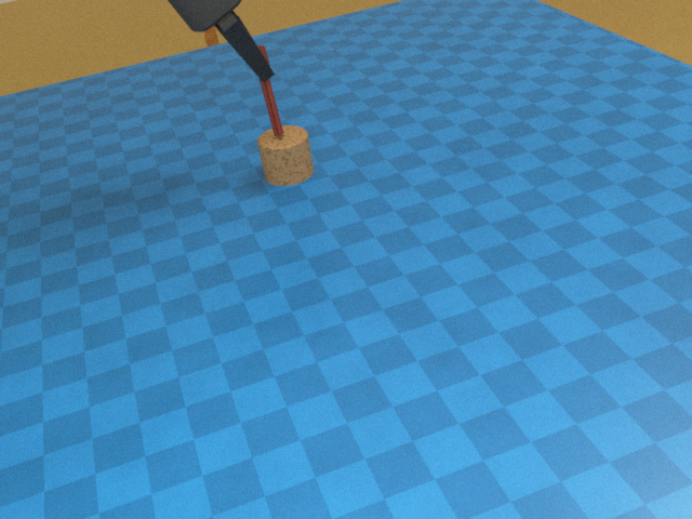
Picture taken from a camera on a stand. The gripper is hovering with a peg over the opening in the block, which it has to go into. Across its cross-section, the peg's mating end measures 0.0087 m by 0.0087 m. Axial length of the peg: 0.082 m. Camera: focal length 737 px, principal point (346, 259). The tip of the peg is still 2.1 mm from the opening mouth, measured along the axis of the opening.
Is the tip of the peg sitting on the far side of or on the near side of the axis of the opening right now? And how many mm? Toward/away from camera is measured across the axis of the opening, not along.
Can't tell exactly from this view: probably between 5.0 mm to the near side and 6.0 mm to the far side. I'd look again from closer, or from another side.
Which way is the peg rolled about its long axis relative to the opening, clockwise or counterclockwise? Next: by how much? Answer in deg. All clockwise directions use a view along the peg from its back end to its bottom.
Can't tell exactly from this view: probably between 42° clockwise and 11° counterclockwise. I'd look again from closer, or from another side.
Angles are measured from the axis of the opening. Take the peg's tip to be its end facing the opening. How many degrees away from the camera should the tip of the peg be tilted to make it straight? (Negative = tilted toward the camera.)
13°
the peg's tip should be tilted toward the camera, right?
no
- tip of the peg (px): (279, 135)
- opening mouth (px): (279, 137)
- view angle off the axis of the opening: 65°
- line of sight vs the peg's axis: 79°
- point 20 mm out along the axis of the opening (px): (276, 118)
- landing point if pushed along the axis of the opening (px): (280, 137)
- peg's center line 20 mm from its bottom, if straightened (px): (276, 115)
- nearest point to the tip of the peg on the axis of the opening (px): (279, 135)
